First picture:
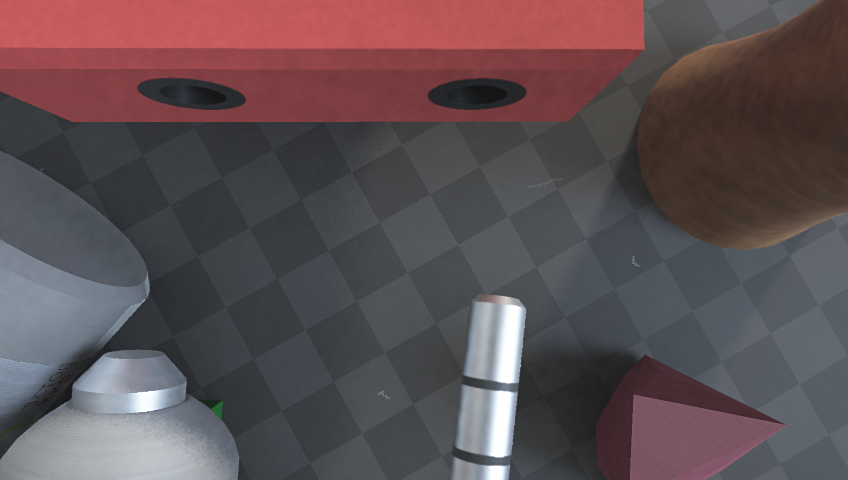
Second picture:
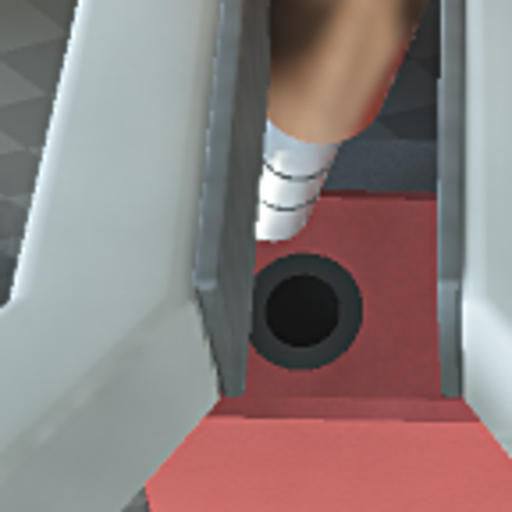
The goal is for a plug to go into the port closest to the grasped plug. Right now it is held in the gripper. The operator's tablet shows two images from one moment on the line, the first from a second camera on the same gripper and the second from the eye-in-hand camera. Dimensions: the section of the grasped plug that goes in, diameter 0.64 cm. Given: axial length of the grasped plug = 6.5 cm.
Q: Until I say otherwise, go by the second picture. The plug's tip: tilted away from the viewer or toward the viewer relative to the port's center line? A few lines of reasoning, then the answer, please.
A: Tip at (273, 206)
30 mm back along its center line: (319, 78)
If it were straight, that would be at (263, 32)
The difference has a component of 45.7 px toward the viewer
At about 12.4 px/mm, that's 45.7 / 12.4 = 3.7 mm
Its rear end leans asin(3.7 / 30) = 7° that way, so its tip points away from the viewer
=> Away
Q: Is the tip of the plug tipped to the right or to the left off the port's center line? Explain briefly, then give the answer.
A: Tip at (273, 206)
30 mm back along its center line: (319, 78)
If it were straight, that would be at (263, 32)
The difference has a component of 54.3 px to the right
At about 13.92 px/mm, that's 54.3 / 13.92 = 3.9 mm
Its rear end leans asin(3.9 / 30) = 7° that way, so its tip points to the left
=> Left
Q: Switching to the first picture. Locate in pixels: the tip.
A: (498, 297)
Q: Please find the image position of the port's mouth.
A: (476, 95)
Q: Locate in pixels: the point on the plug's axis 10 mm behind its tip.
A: (488, 387)
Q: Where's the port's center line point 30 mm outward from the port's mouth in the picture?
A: (479, 356)
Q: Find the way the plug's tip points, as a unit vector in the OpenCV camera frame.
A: [0.13, -0.98, 0.16]
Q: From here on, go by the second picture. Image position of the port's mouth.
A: (302, 310)
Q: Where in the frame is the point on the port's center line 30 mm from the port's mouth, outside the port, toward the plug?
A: (298, 171)
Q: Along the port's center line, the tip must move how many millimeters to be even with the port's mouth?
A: 23.3 mm
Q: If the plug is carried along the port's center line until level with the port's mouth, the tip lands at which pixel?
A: (278, 311)
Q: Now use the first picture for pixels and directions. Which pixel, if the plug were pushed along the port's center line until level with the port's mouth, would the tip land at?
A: (496, 94)
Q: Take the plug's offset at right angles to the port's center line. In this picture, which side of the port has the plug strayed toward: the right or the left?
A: It has strayed toward the right.
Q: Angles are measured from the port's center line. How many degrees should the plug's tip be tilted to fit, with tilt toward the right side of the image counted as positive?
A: -7°
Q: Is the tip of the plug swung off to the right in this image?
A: Yes.
